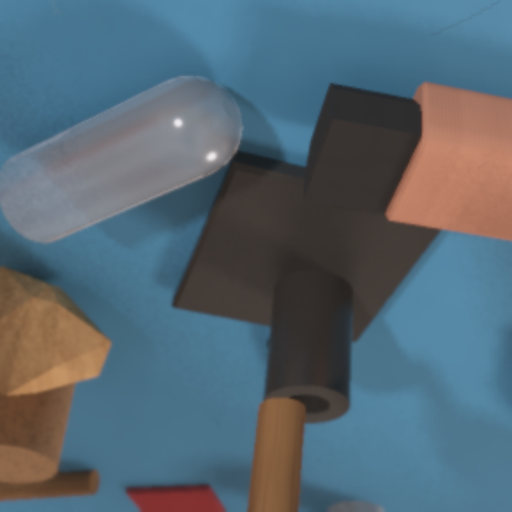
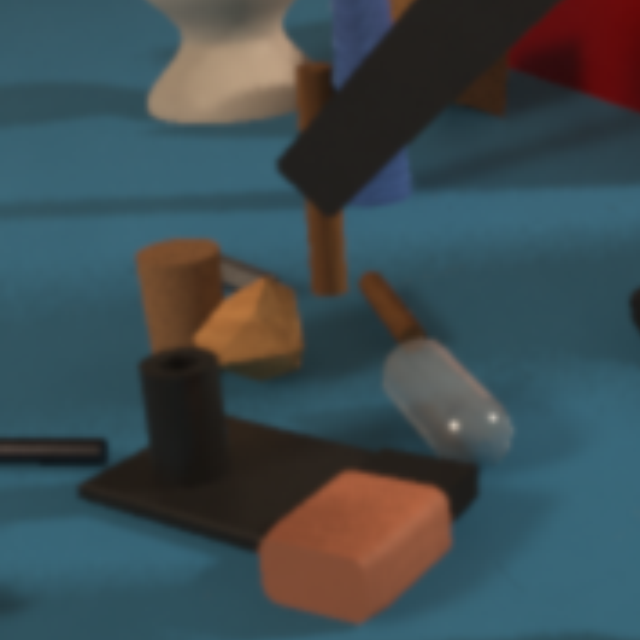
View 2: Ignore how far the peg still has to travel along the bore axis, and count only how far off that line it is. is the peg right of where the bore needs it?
yes
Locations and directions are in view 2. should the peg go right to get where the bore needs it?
no
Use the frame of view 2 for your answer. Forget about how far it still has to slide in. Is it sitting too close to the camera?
Yes
